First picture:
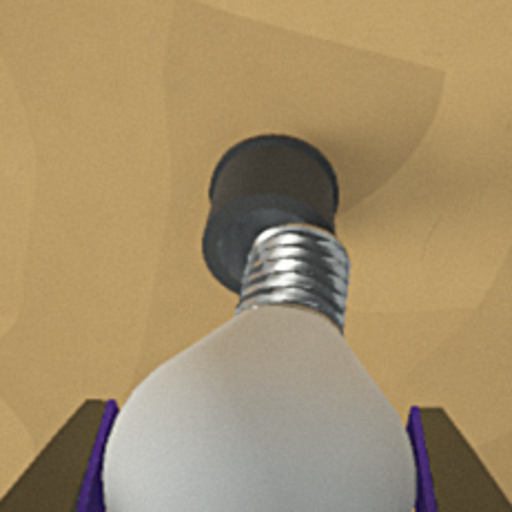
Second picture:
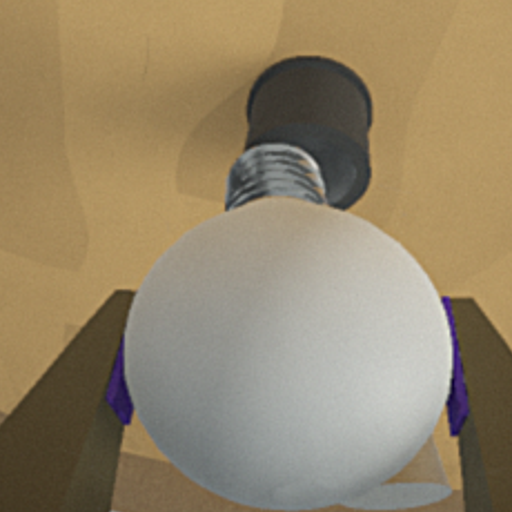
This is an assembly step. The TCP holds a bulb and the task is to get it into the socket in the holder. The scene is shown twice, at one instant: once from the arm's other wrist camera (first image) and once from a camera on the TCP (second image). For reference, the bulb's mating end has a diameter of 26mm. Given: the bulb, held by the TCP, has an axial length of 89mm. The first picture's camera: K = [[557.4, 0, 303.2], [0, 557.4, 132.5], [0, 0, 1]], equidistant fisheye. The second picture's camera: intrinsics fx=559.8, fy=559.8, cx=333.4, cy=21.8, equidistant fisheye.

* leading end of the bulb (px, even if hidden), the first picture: [301, 257]
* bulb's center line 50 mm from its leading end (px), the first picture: [267, 437]
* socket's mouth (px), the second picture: [305, 174]
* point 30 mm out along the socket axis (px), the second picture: [300, 261]
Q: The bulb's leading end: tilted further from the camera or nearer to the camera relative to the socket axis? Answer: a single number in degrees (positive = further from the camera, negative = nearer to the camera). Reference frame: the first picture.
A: -10
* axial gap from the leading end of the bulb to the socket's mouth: 0.27 cm
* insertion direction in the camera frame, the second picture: [0.00, -0.45, 0.89]
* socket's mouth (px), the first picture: [269, 252]
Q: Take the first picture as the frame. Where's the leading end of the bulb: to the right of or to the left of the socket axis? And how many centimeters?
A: right, 0.83 cm
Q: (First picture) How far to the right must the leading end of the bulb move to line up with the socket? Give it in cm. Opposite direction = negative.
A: -0.83
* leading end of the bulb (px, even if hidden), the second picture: [274, 182]
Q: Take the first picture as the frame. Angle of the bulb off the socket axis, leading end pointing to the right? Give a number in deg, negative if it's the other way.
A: 7
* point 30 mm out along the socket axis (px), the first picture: [262, 334]
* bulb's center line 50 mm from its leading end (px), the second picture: [284, 318]
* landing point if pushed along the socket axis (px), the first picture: [301, 251]
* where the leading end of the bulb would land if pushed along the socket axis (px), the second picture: [275, 175]
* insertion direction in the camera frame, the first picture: [0.00, -0.42, 0.91]
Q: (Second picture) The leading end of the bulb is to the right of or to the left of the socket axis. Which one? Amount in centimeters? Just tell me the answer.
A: left, 0.82 cm
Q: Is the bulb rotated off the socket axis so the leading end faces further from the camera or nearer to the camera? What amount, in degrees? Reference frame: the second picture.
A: further, 11 degrees
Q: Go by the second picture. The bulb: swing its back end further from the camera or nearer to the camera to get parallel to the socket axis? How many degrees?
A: further, 11 degrees
